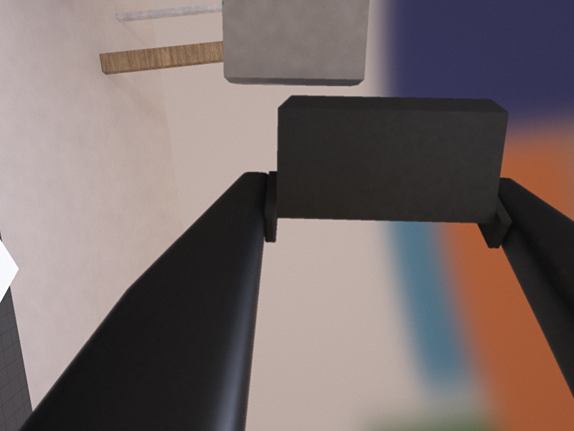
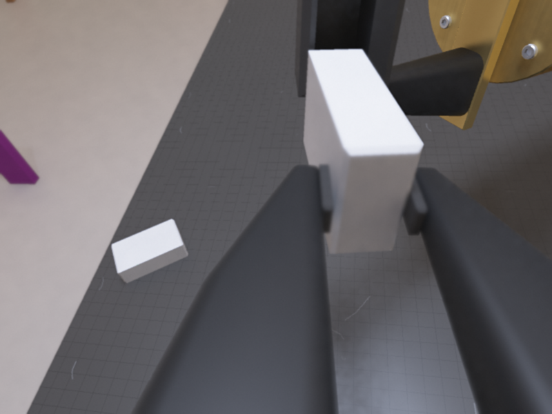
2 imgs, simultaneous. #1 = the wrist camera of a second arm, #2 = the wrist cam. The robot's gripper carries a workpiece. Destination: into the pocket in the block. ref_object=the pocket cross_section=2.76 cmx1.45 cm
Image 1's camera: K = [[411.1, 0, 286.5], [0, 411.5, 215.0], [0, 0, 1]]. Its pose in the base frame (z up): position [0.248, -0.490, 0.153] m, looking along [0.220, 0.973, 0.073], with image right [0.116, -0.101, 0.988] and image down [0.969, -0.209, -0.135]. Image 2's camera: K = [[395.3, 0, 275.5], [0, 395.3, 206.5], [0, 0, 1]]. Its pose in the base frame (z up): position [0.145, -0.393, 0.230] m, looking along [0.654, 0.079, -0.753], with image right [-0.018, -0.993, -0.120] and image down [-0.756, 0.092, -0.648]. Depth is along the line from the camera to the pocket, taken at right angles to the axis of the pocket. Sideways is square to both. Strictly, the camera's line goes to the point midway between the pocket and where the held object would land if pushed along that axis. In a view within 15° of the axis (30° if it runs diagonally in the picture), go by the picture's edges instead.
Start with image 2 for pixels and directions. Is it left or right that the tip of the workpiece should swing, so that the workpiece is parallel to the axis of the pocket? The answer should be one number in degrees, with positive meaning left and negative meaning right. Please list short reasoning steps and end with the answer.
Tip at [329, 97]
30 mm back along its center line: [353, 158]
If it were straight, that would be at [345, 158]
The difference has a component of 6.9 px right
At about 4.57 px/mm, that's 6.9 / 4.57 = 1.5 mm
Its rear end leans asin(1.5 / 30) = 3° that way, so its tip points left
Final answer: -3
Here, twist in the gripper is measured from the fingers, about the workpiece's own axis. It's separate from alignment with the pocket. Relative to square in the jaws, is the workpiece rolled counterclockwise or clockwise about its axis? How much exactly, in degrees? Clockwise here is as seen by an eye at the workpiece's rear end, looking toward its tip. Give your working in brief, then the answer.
Across its tip, its midline runs from [308, 98] to [350, 96]
Square in the fingers, that would run from [308, 98] to [350, 96]
So it's rolled about 0°
Final answer: 0°
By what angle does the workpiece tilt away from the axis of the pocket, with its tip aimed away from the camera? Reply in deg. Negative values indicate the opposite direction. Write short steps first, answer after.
If it were straight, the workpiece would be seen about 27° from end-on
It's seen about 28° from end-on
Its rear end leans 28 - 27 = 1° farther from the camera, so its tip points closer to the camera
Final answer: -1
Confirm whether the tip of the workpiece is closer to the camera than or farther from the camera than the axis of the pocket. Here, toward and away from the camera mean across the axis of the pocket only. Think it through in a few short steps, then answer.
Image 2: tip at [329, 97], pocket at [344, 25]
Image 1: tip at [294, 84], pocket at [383, 100]
Let g be the gap along the axis, d the offset away from image 2's camera, and s the offset to the right in image 2
s ≈ -9.6 mm
In image 2 it looks 14.5 mm out along the axis: 0.33 g + 0.94 d + 0.12 s = 14.5
In image 1 it looks 3.0 mm out along the axis: 1.0 g + 0.03 d + 0.04 s = 3.0
Solving: g = 2.9 mm, d = 15.6 mm
Final answer: Farther
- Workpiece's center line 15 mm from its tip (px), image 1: [295, 5]
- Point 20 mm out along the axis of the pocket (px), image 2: [357, 54]
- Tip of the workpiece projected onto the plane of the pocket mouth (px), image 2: [328, 92]
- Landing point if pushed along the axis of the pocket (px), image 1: [293, 99]
